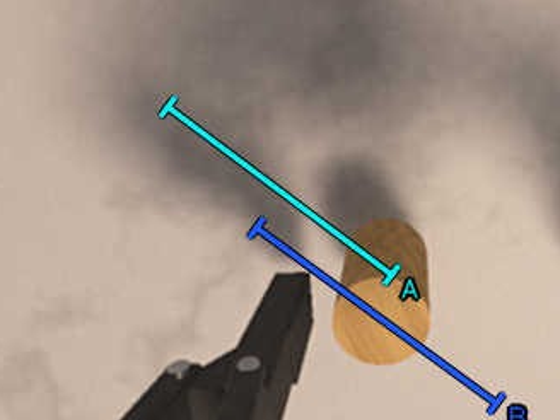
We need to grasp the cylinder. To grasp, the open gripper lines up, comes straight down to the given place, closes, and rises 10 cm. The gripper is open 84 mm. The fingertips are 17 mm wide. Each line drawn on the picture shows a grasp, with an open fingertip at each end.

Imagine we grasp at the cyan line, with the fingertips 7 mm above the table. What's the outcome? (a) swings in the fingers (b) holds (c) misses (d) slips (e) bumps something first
e
